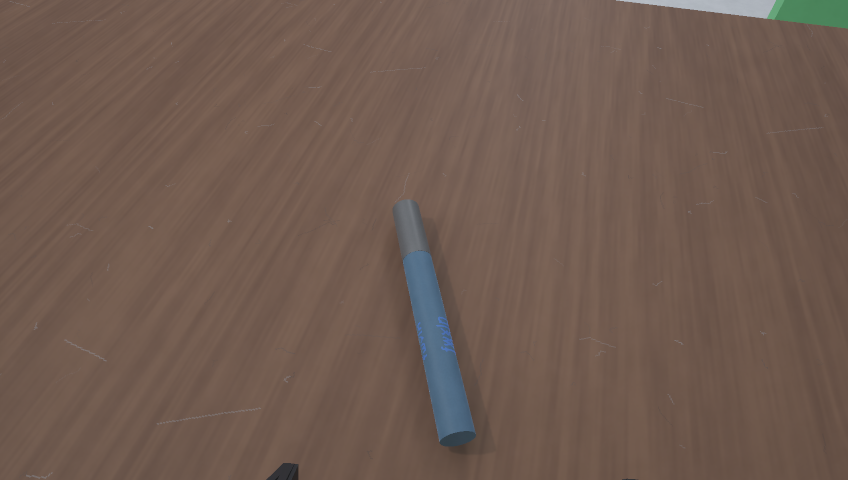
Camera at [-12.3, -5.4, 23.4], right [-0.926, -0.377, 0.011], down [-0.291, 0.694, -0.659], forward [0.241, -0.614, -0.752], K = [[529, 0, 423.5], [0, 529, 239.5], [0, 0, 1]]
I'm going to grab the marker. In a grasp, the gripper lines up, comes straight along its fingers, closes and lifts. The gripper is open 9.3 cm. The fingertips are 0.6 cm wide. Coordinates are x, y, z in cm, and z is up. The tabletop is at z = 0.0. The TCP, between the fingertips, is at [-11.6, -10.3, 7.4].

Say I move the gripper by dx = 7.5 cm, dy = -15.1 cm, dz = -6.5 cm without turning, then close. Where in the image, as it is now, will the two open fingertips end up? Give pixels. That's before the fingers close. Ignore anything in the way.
[339, 213] and [496, 219]

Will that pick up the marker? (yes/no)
yes
